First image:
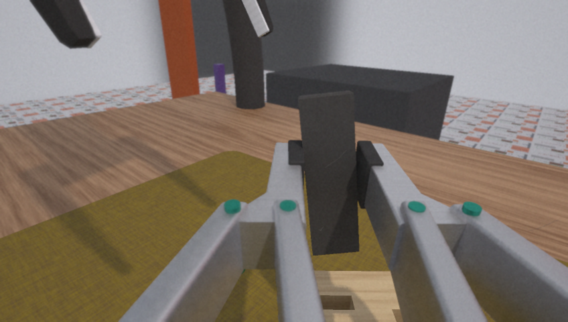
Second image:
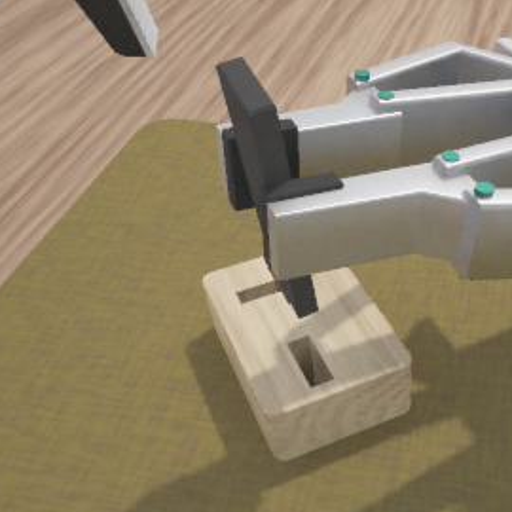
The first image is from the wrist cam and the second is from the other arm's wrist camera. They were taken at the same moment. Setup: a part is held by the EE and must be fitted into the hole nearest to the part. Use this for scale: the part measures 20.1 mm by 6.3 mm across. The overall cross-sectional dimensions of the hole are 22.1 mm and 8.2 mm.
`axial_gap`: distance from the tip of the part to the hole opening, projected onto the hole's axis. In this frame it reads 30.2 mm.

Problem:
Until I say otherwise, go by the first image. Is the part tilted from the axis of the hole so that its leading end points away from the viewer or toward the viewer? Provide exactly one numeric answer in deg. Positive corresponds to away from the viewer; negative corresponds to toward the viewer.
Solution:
-4
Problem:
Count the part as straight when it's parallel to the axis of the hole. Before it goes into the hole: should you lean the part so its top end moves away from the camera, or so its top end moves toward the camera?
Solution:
toward
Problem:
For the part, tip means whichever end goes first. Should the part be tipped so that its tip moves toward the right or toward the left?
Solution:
Its tip should move toward the left.
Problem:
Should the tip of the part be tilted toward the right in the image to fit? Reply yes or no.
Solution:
no
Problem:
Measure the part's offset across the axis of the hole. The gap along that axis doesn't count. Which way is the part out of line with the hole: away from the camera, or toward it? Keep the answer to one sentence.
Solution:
It is out of line away from the camera.
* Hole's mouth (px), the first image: (330, 302)
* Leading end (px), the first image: (335, 250)
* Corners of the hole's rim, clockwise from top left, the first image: (306, 295), (351, 295), (355, 309), (307, 309)
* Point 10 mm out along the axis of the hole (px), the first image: (331, 286)
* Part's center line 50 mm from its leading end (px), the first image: (327, 141)
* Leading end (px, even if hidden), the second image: (296, 292)
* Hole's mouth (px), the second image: (309, 360)
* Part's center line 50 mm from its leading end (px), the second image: (261, 154)
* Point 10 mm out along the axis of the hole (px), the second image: (306, 339)
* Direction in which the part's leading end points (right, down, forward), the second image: [0.05, 0.54, 0.84]
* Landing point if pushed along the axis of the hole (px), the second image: (305, 361)
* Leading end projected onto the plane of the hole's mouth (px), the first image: (330, 300)
